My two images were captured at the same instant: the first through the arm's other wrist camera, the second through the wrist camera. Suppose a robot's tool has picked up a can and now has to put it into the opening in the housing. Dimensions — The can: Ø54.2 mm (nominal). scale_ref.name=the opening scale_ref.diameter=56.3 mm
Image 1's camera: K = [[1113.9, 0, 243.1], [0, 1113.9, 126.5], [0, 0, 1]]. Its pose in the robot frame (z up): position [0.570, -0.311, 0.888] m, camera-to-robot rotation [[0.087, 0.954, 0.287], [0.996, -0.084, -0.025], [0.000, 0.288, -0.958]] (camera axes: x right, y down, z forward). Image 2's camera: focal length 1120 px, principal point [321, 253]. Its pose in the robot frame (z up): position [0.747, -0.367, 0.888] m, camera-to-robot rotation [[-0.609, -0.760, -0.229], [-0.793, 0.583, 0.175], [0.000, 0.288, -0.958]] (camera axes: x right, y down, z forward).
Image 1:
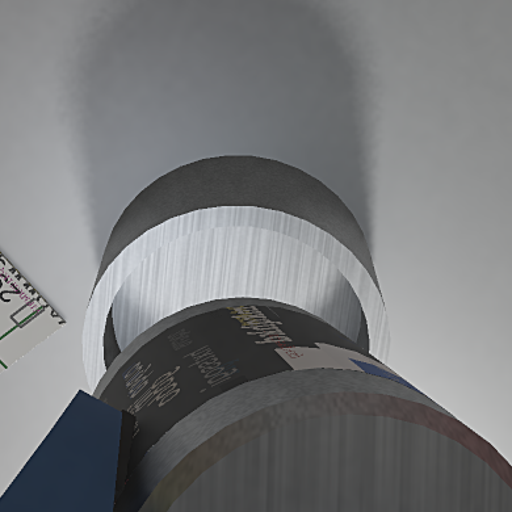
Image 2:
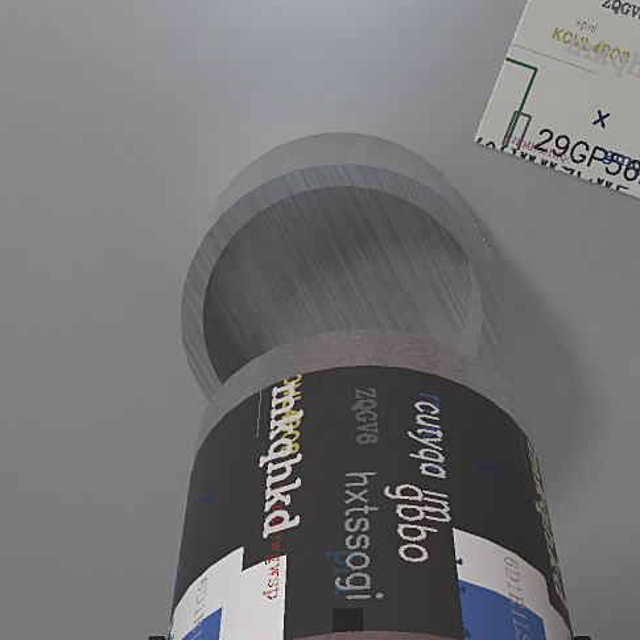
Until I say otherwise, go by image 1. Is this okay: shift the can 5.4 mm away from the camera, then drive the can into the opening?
Not yet. Tilt the can's rear end 10 degrees left and 16 degrees away from the camera, pivoting on its leading end. Then make that move, and slide it straight in.
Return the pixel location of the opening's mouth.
[236, 350]
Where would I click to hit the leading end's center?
[236, 454]
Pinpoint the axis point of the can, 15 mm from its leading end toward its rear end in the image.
[253, 483]
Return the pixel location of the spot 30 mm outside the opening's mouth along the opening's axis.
[235, 427]
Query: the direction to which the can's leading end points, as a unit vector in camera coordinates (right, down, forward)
[-0.18, -0.02, 0.98]
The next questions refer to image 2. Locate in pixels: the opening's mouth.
[342, 322]
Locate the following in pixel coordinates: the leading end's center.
[363, 450]
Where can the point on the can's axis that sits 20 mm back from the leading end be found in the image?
[366, 548]
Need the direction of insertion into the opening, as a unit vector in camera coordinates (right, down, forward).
[0.00, -0.29, 0.96]
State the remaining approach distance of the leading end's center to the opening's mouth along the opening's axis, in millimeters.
47.0 mm
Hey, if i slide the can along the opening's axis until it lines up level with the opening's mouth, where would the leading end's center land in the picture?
[355, 344]
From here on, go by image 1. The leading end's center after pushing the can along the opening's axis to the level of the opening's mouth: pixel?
[237, 327]
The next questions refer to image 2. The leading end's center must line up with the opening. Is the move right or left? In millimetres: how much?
2.3 mm left
